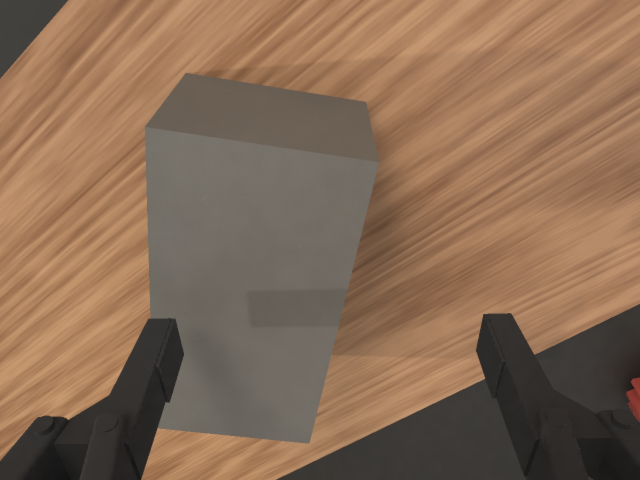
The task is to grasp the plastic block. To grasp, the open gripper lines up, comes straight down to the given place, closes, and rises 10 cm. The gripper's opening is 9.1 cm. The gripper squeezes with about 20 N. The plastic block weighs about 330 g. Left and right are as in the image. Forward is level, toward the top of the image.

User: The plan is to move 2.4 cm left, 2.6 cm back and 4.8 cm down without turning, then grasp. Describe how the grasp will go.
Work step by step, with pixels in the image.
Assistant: Open fingertips: [159, 300] and [380, 297]
Their height above the table: 1.2 cm
Way in: clear.
The fingers overlap it by 3.6 cm from their tips.
Width at the pads: 6.3 cm
Once gripped, the pads press on it about 5° from head-on.
Weight: about 330 g
Center of mass: [253, 275], 2.1 cm horizontally from the middle of where it's gripped
The pads can hold that.
Answer: It's held firmly, and lifts cleanly.
